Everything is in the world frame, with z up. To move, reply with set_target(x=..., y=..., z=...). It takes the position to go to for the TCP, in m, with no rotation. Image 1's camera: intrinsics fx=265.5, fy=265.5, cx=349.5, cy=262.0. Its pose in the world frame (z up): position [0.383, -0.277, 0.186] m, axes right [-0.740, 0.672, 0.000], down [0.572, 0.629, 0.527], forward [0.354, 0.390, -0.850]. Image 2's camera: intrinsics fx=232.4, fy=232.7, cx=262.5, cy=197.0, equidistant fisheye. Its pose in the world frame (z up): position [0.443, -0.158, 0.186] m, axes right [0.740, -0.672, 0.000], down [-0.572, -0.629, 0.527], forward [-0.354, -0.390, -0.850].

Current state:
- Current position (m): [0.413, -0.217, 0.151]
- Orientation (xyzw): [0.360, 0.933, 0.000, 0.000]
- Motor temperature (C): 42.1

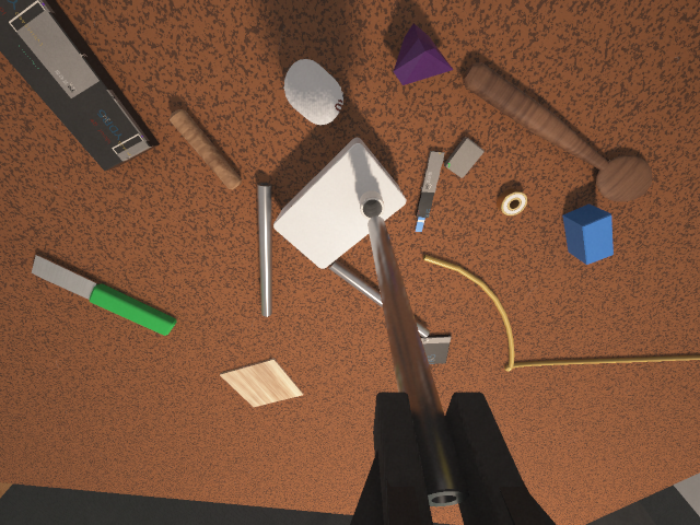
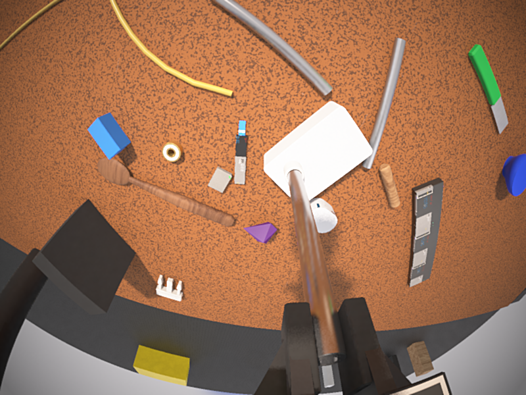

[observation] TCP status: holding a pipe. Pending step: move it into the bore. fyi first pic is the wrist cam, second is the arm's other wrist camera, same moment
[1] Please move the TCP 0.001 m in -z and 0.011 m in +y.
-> set_target(x=0.413, y=-0.206, z=0.150)
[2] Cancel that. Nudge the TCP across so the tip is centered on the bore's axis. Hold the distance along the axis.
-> set_target(x=0.411, y=-0.222, z=0.151)
